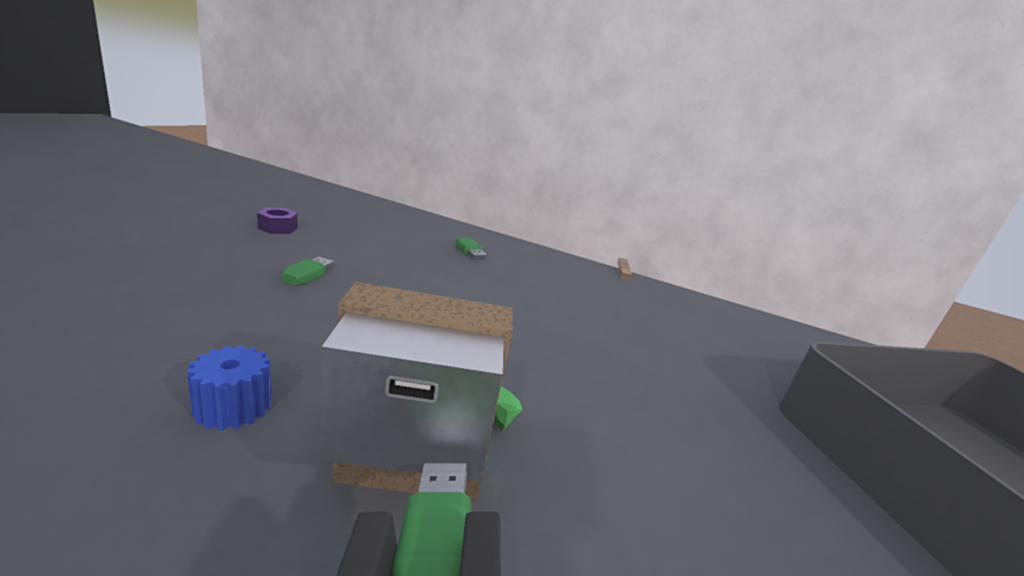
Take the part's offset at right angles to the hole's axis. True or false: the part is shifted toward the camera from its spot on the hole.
False

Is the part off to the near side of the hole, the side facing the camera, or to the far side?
far

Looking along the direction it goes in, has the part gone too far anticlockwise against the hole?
Yes

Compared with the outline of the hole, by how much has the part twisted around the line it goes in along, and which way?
Anticlockwise, 11°.

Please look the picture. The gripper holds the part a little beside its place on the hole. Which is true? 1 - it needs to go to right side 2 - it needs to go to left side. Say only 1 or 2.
2
